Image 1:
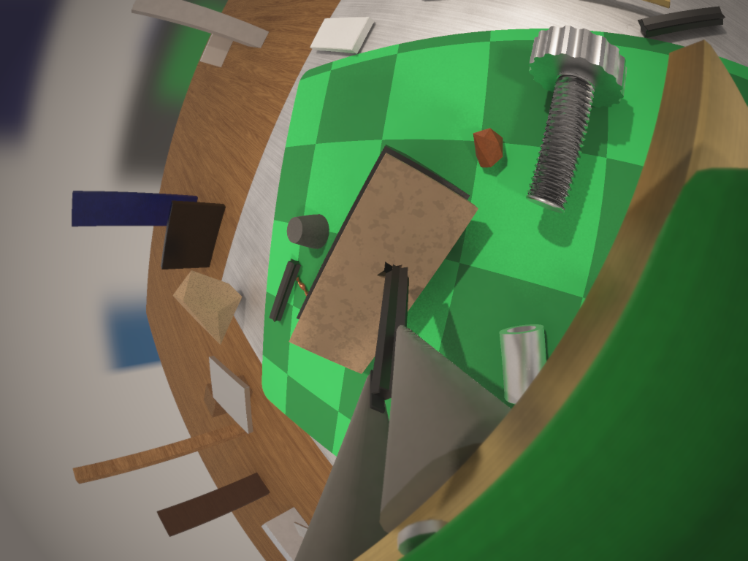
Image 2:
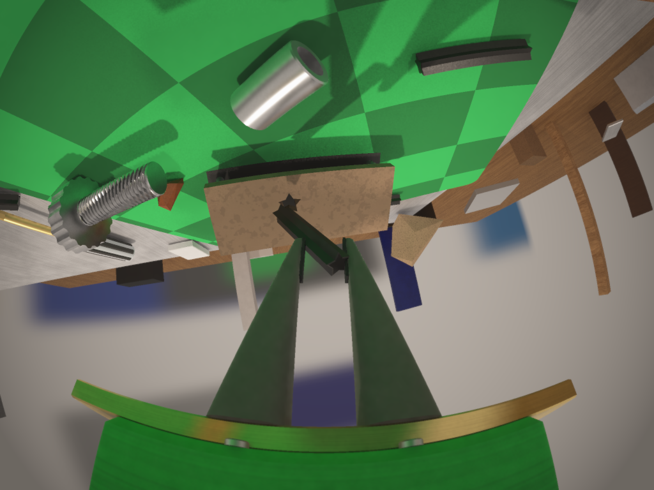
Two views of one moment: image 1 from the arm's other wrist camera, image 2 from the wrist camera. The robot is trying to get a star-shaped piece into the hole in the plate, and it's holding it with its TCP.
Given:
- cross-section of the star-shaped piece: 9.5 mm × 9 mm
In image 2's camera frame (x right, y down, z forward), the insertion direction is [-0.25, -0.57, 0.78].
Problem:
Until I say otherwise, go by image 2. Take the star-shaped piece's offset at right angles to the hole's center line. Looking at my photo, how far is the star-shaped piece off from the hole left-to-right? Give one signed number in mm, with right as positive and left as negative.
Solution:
-5 mm
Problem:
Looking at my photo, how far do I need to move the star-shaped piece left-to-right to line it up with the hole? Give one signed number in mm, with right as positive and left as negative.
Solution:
+5 mm
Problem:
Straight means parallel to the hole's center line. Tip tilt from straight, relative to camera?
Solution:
1.5° away from the camera.
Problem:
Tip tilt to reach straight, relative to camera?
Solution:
1.5° toward the camera.
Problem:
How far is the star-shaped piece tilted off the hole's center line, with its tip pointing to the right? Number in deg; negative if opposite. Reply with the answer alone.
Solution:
-16.4
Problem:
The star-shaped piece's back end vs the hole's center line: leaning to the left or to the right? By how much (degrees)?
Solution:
Right, 16.4°
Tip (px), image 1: [398, 272]
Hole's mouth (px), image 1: [391, 273]
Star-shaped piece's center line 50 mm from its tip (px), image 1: [387, 390]
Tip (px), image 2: [281, 212]
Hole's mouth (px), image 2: [289, 204]
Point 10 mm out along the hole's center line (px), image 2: [292, 212]
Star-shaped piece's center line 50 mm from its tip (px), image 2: [336, 262]
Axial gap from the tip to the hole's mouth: 8 mm
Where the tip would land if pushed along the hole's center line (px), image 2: [279, 205]
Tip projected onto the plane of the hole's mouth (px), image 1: [397, 263]
